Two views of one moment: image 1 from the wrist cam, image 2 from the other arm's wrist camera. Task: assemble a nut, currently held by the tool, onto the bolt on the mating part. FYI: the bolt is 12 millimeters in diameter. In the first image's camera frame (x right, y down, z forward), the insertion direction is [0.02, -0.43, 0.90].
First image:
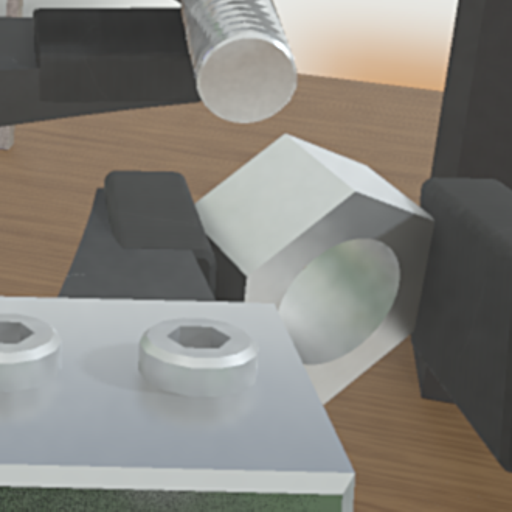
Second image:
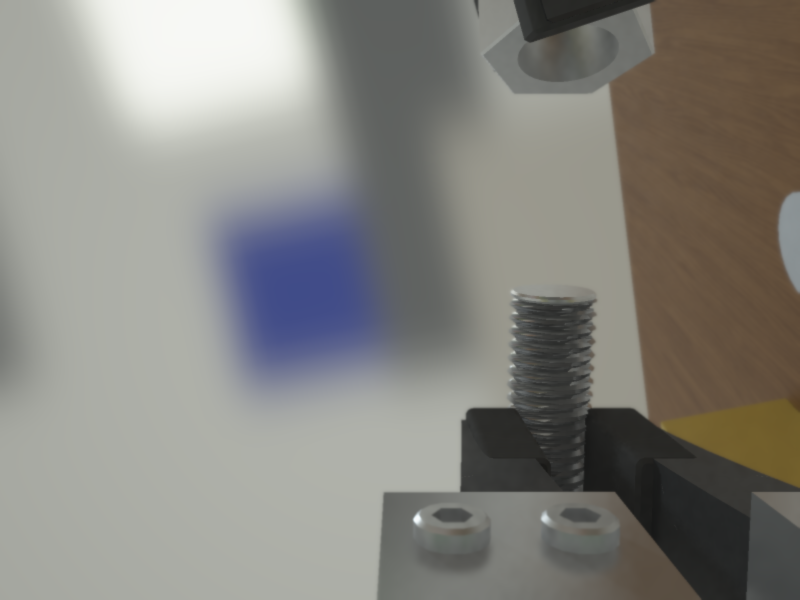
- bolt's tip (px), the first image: (247, 80)
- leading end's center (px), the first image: (271, 237)
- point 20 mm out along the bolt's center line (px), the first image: (273, 173)
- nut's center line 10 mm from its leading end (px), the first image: (337, 301)
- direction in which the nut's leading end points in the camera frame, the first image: [-0.41, -0.40, 0.82]
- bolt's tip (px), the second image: (553, 290)
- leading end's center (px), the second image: (567, 55)
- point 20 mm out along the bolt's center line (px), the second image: (558, 140)
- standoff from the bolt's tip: 31 mm
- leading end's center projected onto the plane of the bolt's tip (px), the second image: (558, 292)
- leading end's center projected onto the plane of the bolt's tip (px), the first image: (232, 83)
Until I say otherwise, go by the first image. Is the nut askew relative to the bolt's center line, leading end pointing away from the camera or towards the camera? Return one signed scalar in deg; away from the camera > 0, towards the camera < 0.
-8
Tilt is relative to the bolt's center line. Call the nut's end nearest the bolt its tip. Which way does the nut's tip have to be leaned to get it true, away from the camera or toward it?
Away
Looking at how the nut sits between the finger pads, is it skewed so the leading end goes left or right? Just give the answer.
left
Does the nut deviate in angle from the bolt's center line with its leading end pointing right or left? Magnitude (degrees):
24° left
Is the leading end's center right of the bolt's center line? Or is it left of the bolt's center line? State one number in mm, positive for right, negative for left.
-2
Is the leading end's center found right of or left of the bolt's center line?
left
